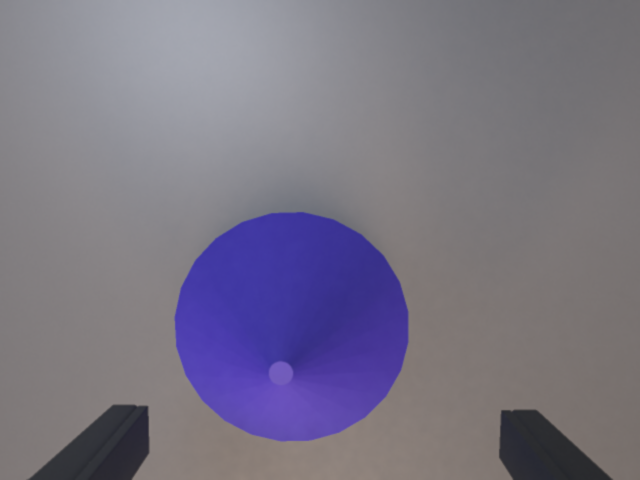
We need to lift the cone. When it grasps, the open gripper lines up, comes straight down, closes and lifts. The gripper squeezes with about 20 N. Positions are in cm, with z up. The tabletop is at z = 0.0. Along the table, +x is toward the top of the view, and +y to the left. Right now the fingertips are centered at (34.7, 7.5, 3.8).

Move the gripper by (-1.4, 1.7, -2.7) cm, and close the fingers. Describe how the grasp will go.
A finger catches its edge, and pushes it aside.
